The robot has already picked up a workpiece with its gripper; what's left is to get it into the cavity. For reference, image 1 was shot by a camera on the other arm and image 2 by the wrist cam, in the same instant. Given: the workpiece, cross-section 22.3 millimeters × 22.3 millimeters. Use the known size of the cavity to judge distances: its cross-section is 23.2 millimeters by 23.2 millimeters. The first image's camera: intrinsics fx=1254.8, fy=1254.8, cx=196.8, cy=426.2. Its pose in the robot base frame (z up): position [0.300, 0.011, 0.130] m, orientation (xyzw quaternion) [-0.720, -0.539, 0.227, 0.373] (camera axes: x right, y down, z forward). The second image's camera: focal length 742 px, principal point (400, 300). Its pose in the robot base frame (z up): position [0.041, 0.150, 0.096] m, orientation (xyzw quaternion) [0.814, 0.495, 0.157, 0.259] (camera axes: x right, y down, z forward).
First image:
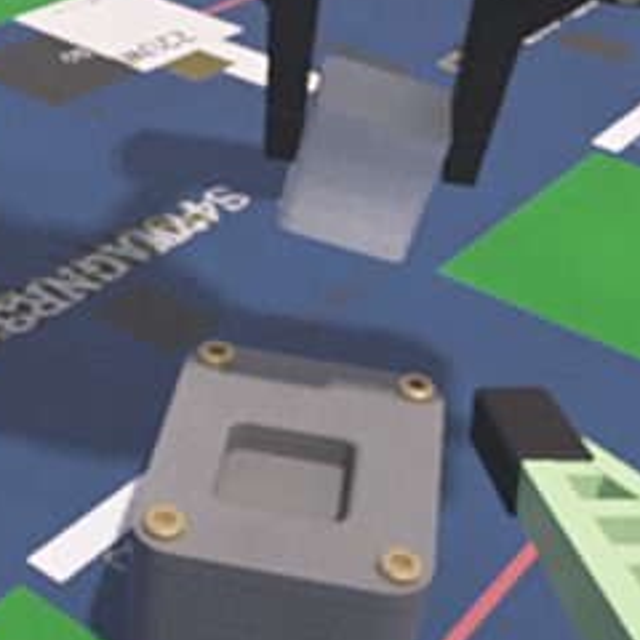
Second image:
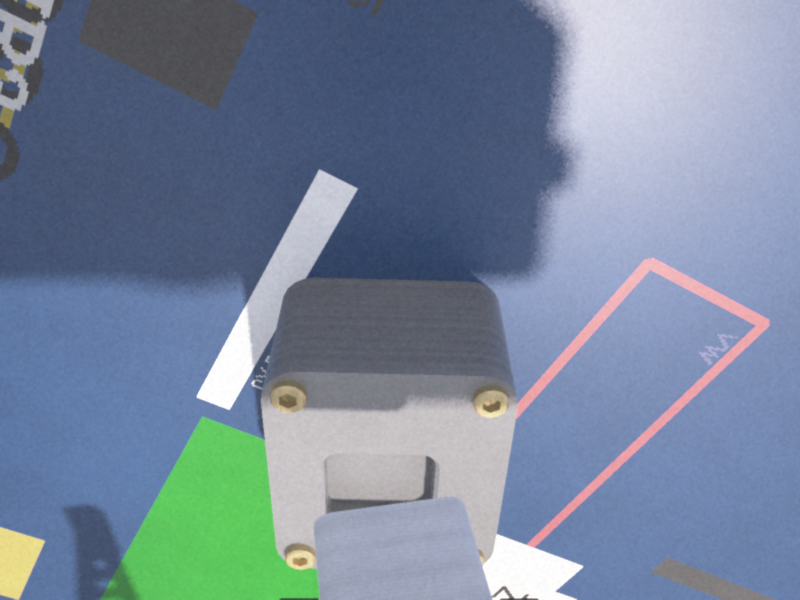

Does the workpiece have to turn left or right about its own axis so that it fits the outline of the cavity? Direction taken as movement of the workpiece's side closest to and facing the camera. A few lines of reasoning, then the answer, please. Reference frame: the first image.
Across its leading end, its midline runs from (282, 195) to (405, 232)
Matched to the cavity, that would run from (282, 194) to (405, 233)
So it's rolled about 2° right
Answer: left
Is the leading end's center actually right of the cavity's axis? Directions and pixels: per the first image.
yes
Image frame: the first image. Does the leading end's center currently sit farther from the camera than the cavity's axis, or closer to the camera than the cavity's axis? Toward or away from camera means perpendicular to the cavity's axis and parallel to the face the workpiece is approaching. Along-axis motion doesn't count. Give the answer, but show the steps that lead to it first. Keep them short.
The first image: leading end at (344, 214), cavity at (286, 467)
The second image: leading end at (390, 552), cavity at (379, 494)
Let g be the gap along the axis, d the offset away from the first image's camera, and s the offset to the right in the first image
s ≈ 2.8 mm
In the first image it looks 45.0 mm out along the axis: 0.77 g + 0.64 d - 0.01 s = 45.0
In the second image it looks 8.5 mm out along the axis: 0.77 g - 0.64 d - 0.02 s = 8.5
Solving: g = 34.8 mm, d = 28.5 mm
Answer: farther
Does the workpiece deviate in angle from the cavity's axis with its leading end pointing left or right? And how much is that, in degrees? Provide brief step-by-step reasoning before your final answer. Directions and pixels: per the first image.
Leading end at (344, 214)
20 mm back along its center line: (381, 110)
If it were straight, that would be at (362, 106)
The difference has a component of 20.3 px right
At about 6.12 px/mm, that's 20.3 / 6.12 = 3.3 mm
Its tail end leans asin(3.3 / 20) = 9° that way, so its leading end points left
Answer: 9 degrees left
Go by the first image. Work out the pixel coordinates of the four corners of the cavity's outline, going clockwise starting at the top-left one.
(232, 415), (358, 438), (346, 523), (209, 498)
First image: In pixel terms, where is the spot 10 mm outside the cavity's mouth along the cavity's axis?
(293, 421)
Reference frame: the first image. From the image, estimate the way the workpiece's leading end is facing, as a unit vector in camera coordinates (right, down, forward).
[-0.24, 0.75, 0.62]
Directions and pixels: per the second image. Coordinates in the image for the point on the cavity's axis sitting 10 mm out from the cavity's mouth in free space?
(377, 533)
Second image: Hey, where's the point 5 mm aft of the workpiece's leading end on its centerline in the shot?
(395, 581)
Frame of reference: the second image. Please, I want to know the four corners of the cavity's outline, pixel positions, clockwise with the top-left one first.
(322, 455), (436, 458), (430, 530), (325, 528)
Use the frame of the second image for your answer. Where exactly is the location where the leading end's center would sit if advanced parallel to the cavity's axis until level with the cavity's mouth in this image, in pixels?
(392, 395)
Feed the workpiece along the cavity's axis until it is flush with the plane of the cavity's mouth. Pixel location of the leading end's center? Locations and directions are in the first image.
(317, 376)
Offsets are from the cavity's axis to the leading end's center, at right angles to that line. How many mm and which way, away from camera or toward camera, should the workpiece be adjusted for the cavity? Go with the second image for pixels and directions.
28.4 mm away from the camera.
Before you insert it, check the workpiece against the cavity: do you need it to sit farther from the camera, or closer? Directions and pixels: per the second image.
Farther
